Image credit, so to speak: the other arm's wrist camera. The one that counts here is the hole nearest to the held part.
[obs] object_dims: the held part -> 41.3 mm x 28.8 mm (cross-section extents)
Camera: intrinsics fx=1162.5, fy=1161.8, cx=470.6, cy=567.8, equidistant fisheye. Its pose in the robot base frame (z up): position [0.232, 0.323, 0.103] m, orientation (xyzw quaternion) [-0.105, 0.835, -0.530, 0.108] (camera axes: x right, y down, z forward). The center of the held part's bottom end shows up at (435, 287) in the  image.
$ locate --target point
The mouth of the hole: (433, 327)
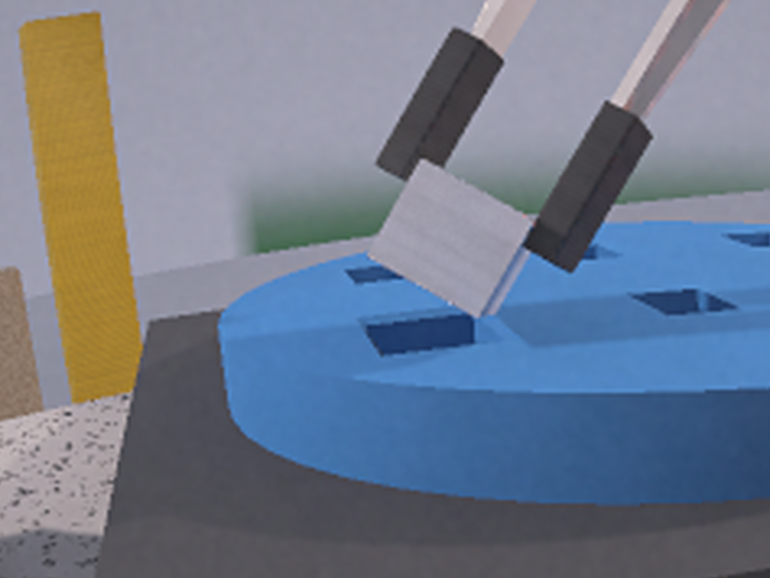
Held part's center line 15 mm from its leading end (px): (465, 233)
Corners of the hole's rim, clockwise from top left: (363, 318), (472, 305), (512, 338), (387, 353)
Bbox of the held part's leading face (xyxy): [366, 256, 495, 319]
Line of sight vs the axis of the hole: 77 degrees
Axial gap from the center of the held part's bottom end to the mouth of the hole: 11.4 mm
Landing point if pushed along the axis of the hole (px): (438, 333)

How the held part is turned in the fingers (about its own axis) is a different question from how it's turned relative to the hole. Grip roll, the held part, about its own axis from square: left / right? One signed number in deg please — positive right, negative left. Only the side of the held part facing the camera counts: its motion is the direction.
16

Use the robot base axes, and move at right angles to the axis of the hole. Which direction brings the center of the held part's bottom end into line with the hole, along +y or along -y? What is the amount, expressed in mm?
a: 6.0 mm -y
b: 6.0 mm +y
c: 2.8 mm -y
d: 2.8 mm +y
a

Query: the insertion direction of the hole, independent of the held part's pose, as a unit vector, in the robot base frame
[0.00, 0.00, -1.00]

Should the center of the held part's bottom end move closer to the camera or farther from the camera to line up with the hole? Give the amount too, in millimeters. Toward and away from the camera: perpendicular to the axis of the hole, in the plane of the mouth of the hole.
Unclear from this view: probably between 3.0 mm closer and 13.0 mm farther. I'd look again from closer, or from another side.

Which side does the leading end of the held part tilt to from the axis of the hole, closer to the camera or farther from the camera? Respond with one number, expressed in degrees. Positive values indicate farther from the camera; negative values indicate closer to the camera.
-5

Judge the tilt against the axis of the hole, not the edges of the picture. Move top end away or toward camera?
toward

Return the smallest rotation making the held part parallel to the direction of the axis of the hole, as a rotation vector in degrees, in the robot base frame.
[-16, 30, 0]

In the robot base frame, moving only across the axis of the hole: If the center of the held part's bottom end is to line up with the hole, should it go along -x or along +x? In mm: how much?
3.4 mm +x

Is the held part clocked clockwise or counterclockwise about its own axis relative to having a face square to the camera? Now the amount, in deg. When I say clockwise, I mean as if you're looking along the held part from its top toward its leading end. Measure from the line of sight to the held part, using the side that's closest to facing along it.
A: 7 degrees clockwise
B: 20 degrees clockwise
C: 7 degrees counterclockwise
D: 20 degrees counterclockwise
A

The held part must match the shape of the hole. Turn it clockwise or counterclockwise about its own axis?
Counterclockwise

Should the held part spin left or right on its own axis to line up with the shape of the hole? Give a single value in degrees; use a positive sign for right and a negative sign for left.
22

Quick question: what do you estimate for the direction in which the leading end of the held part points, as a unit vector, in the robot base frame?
[0.49, 0.26, -0.83]
